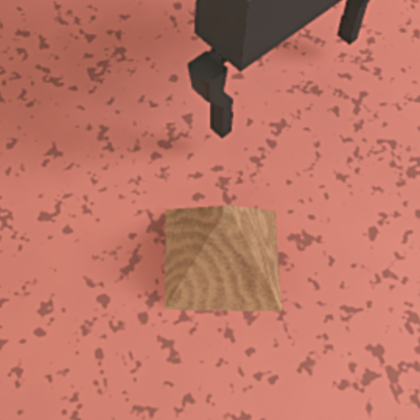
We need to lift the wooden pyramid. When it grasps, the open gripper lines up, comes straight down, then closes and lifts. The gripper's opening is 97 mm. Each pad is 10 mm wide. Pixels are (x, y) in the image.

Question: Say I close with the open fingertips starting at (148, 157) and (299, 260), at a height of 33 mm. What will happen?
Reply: It slips out of the fingers as they lift.
